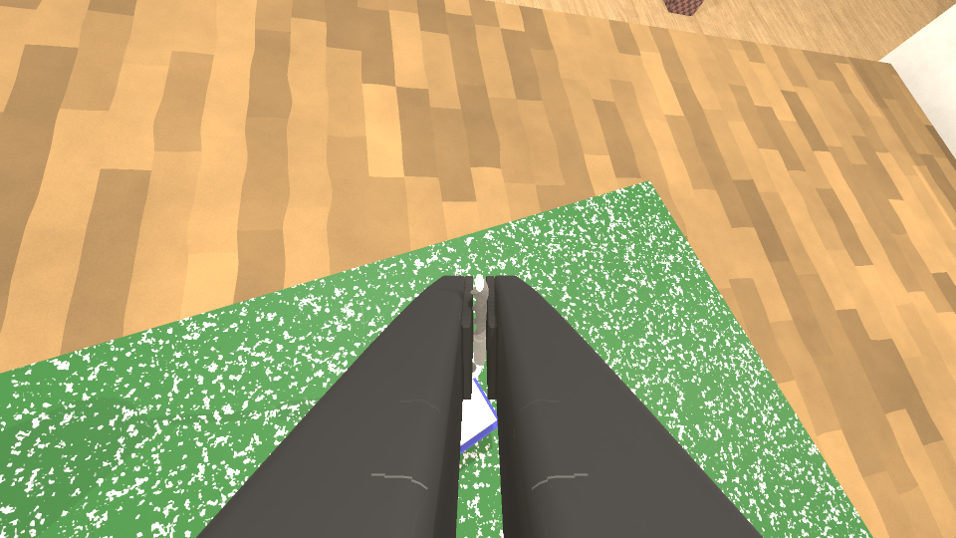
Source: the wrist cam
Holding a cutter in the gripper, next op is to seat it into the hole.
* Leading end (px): (479, 360)
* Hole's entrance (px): (470, 367)
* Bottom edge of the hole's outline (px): (470, 373)
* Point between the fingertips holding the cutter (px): (479, 306)
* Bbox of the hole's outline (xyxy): [465, 361, 476, 372]
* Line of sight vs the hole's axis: 17 degrees
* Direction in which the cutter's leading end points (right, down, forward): [0.00, 0.44, 0.90]
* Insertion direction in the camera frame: [-0.25, 0.38, 0.89]
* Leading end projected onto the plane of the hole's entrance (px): (470, 366)
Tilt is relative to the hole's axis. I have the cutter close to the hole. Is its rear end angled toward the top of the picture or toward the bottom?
Top
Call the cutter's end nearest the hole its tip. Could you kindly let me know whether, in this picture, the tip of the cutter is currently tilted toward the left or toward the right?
The tip is tilted toward the right.
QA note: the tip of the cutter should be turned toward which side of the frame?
Left
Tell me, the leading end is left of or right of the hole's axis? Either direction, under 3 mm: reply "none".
none
